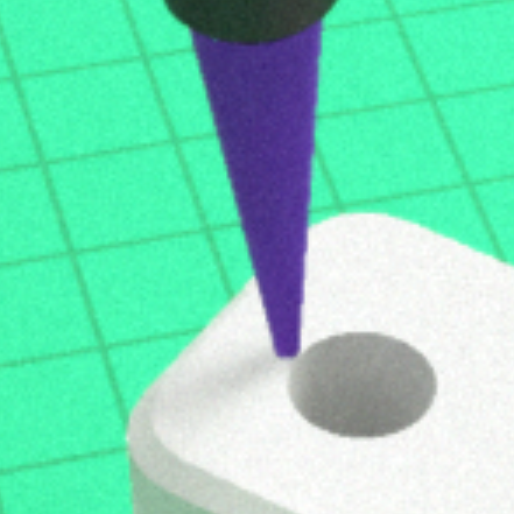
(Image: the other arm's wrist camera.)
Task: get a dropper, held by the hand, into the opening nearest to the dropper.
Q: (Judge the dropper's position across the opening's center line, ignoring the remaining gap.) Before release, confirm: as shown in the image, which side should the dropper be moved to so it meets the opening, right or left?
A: Right

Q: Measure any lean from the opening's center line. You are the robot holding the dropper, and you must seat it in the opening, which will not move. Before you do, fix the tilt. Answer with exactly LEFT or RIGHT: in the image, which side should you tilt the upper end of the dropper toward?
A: RIGHT

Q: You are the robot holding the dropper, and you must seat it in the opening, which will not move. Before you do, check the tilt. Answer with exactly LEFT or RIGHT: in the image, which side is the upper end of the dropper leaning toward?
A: LEFT

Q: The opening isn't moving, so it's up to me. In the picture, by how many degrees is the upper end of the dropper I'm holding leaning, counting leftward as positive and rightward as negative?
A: 3°

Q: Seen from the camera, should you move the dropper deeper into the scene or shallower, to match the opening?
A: Shallower

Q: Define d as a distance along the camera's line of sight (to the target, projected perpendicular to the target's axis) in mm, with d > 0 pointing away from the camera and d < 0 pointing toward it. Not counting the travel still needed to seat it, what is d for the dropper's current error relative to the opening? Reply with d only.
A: 2.9

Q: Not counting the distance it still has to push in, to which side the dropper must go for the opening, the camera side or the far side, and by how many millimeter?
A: To the camera side, 2.9 mm.
